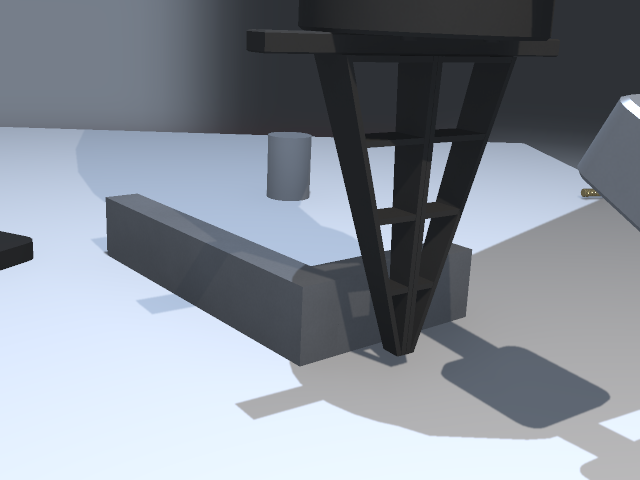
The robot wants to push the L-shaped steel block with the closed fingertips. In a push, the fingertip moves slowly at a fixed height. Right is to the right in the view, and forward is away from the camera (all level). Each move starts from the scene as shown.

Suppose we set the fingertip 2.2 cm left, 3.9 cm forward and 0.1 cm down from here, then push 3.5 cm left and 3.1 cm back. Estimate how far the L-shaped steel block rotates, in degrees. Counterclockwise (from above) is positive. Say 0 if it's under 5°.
-21

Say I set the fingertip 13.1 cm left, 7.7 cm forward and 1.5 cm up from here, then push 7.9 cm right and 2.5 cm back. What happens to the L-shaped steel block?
It slides, and turns clockwise by about 10° (seen from above).

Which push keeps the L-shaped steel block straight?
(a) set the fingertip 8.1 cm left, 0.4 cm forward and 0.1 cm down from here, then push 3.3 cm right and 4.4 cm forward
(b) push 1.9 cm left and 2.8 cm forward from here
(b)

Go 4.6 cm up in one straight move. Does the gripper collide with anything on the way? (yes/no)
no

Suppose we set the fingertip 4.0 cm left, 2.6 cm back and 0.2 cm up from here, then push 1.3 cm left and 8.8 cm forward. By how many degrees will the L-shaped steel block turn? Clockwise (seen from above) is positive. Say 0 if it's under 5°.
-16

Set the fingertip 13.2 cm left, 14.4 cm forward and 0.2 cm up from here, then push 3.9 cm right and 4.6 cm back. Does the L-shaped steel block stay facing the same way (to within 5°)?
Yes

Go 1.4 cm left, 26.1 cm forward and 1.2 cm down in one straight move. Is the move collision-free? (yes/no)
no

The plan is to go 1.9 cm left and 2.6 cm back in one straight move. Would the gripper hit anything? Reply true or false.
false

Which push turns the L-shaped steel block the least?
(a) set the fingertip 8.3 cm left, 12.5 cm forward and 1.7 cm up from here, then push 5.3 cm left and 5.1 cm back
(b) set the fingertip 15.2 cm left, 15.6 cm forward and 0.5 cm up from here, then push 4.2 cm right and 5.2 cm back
(b)
